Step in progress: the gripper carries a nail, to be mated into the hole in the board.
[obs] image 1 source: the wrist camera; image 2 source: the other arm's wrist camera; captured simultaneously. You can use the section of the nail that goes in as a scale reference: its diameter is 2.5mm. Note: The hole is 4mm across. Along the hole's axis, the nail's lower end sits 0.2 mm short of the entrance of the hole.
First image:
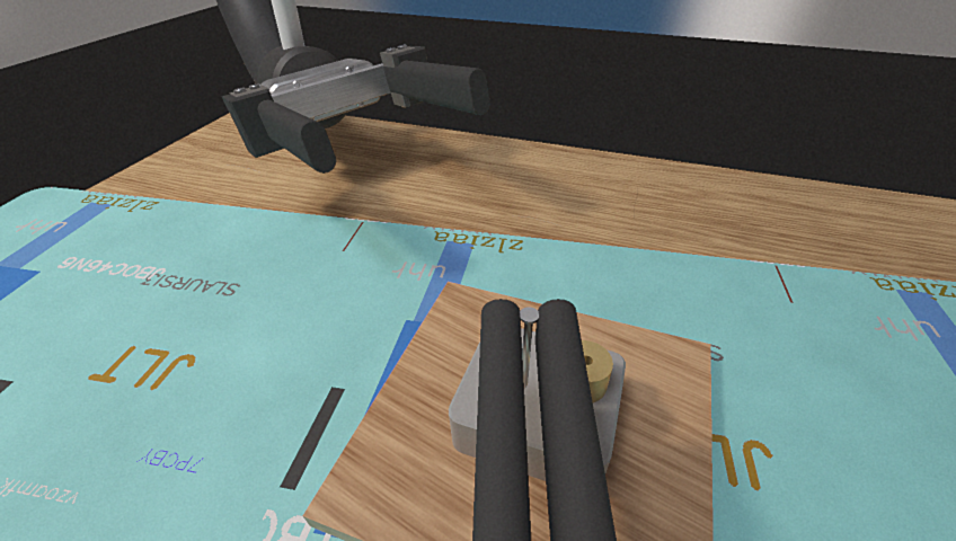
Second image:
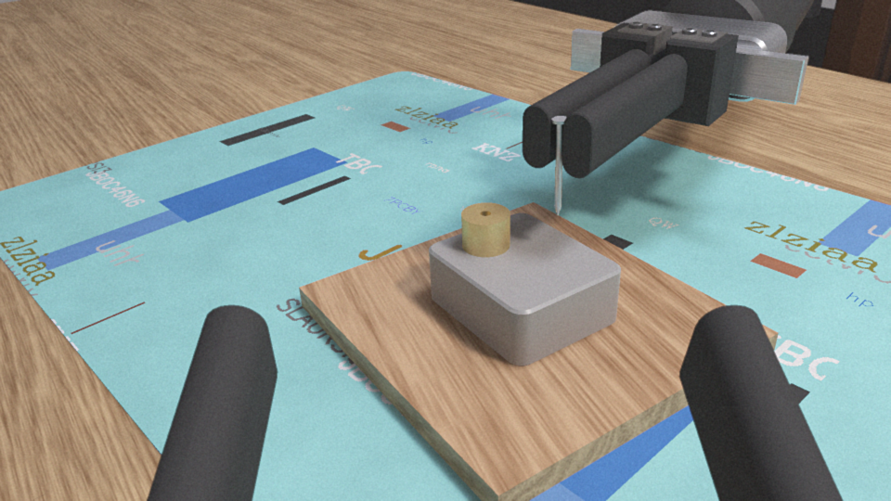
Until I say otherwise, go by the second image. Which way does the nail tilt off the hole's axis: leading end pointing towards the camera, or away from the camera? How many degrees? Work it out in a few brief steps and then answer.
If it were straight, the nail would be seen about 63° from end-on
It's seen about 63° from end-on
Its tail end leans 63 - 63 = 0°
Answer: 0°
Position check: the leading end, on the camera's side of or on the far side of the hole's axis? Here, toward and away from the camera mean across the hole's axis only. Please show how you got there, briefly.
The second image: leading end at (557, 215), hole at (485, 213)
The first image: leading end at (523, 390), hole at (587, 360)
Let g be the gap along the axis, d the offset away from the second image's camera, and s the offset to the right in the second image
s ≈ 25.6 mm
In the second image it looks -1.2 mm out along the axis: 0.89 g + 0.46 d - 0.02 s = -1.2
In the first image it looks -14.2 mm out along the axis: 0.62 g - 0.51 d - 0.59 s = -14.2
Solving: g = 0.1 mm, d = -1.7 mm
Answer: camera's side
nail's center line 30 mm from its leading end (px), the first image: (528, 328)
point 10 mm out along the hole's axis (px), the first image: (591, 341)
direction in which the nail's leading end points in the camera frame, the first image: [-0.01, 0.76, 0.66]
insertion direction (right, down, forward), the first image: [0.00, 0.75, 0.66]
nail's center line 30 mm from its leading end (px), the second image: (559, 135)
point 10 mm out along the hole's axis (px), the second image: (485, 188)
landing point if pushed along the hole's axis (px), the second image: (557, 215)
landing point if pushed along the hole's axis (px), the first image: (523, 390)
